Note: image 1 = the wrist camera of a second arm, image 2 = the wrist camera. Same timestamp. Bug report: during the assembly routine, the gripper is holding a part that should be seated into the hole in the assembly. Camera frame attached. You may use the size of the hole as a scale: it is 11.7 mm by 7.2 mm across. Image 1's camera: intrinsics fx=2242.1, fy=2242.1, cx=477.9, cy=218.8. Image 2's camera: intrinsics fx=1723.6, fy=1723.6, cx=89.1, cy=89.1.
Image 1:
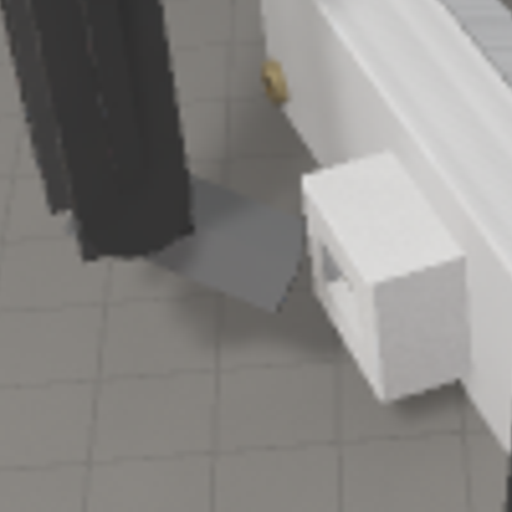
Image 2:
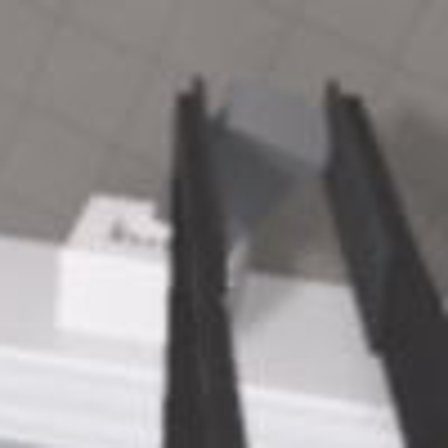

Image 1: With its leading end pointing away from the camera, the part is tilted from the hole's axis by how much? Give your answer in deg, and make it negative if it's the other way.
-3
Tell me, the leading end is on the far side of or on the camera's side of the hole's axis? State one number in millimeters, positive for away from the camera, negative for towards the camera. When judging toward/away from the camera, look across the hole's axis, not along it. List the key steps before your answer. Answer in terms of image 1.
Image 1: leading end at (293, 267), hole at (340, 289)
Image 2: leading end at (195, 216), hole at (158, 233)
Let g be the gap along the axis, d the offset away from image 1's camera, and s the offset downward in image 1
s ≈ -3.8 mm
In image 1 it looks 4.3 mm out along the axis: 0.98 g + 0.22 d = 4.3
In image 2 it looks 4.5 mm across the axis (right is positive): 0.87 d - 0.5 s = 4.5
Solving: g = 3.7 mm, d = 3.0 mm
Final answer: 3.0
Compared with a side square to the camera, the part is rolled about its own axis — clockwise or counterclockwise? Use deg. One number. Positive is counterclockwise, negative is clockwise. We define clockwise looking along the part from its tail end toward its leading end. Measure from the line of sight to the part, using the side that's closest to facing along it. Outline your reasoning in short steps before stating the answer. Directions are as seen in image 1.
Across its leading end, its midline runs from (282, 291) to (304, 244)
Square to the camera, that would run from (282, 294) to (304, 240)
So it's rolled about 27° clockwise
Final answer: -27
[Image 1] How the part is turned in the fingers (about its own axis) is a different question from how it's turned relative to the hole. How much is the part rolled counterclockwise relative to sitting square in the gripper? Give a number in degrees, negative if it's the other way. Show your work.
Across its leading end, its midline runs from (282, 291) to (304, 244)
Square in the fingers, that would run from (281, 293) to (304, 241)
So it's rolled about 14° clockwise
Final answer: -14
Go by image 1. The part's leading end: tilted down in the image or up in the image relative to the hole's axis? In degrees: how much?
down, 39 degrees
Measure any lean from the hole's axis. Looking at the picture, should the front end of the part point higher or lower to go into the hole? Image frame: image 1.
higher
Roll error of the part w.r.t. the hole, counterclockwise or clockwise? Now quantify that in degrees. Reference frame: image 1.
counterclockwise, 6 degrees
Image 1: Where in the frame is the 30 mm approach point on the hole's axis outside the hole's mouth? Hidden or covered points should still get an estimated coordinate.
(78, 370)
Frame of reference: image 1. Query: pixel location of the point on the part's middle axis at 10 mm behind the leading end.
(210, 233)
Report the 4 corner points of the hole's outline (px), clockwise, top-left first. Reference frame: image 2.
(120, 214), (208, 227), (198, 252), (107, 239)
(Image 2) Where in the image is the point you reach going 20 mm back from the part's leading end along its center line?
(263, 142)
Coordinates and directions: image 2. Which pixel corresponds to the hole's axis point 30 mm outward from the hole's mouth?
(170, 13)
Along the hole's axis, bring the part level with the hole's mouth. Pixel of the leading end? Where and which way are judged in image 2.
(193, 242)
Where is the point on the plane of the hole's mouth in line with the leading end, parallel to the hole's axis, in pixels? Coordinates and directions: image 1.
(324, 258)
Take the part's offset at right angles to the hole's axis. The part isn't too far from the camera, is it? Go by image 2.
No, it isn't.
